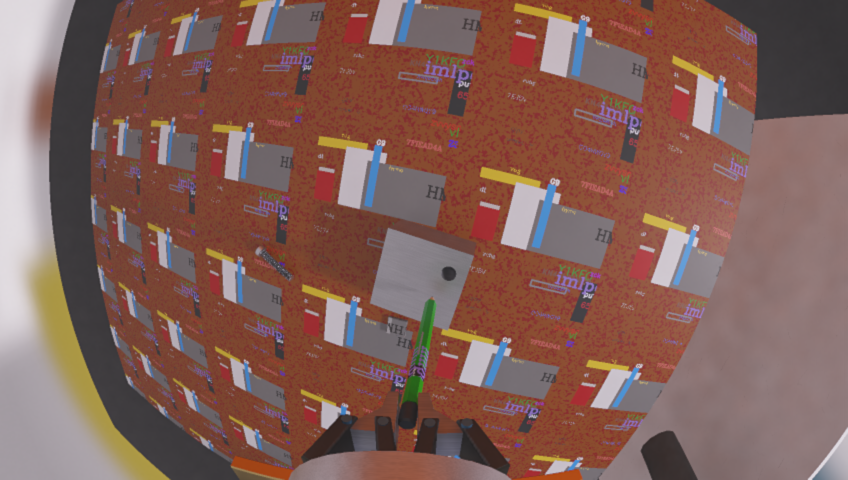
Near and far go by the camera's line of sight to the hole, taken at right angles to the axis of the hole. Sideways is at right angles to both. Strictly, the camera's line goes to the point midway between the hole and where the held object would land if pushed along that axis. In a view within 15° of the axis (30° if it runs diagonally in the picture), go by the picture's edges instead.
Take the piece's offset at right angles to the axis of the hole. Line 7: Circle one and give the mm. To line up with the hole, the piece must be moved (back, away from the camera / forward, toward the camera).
Forward, toward the camera, 20.2 mm

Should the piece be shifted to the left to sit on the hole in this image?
No

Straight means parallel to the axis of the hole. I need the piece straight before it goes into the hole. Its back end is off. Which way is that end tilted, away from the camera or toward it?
Away from the camera.

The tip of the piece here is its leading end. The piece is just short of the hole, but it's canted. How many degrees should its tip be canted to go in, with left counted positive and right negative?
-6°
